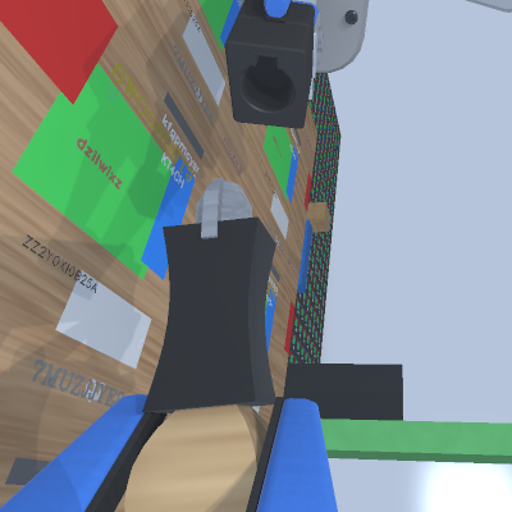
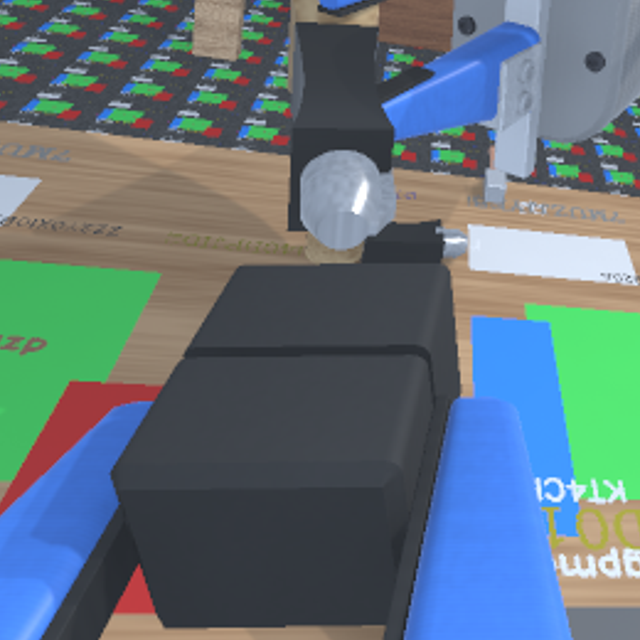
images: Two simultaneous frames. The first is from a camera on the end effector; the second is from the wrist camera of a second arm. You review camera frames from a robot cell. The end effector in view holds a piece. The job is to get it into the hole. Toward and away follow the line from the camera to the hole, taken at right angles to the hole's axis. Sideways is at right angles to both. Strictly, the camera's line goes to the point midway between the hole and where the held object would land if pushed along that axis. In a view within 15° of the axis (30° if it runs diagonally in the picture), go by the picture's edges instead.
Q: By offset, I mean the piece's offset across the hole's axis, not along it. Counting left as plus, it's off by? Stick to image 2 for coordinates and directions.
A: 5.3 mm
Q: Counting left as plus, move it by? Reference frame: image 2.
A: -5.3 mm
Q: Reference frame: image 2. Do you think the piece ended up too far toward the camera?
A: No
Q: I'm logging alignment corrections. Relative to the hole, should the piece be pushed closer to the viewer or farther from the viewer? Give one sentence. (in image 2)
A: It should be pushed closer to the viewer.
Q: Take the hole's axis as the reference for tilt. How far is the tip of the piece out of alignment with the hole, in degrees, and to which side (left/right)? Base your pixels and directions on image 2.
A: 18 degrees, right
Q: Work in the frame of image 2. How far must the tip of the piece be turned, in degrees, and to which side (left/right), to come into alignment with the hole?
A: 18 degrees, left
